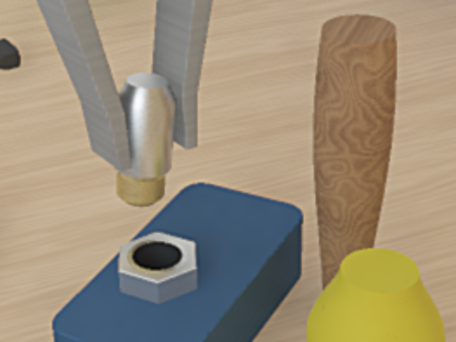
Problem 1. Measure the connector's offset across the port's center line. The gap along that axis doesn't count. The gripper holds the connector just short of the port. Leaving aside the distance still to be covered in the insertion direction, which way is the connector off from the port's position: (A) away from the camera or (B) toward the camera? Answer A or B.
A
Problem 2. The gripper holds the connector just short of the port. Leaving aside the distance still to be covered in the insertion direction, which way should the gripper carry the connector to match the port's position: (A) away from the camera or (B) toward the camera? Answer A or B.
B
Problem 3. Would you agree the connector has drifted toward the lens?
No
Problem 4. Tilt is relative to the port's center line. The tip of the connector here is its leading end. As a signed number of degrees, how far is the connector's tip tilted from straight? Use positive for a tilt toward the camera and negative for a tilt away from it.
+3.1°
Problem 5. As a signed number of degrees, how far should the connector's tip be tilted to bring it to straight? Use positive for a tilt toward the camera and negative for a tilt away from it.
-3.1°
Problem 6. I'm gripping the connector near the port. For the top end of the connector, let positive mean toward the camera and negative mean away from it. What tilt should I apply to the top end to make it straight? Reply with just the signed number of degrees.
3.1
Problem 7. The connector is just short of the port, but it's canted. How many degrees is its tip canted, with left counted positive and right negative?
+6.2°
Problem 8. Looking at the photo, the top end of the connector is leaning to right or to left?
right
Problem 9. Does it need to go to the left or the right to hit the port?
right
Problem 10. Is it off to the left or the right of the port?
left
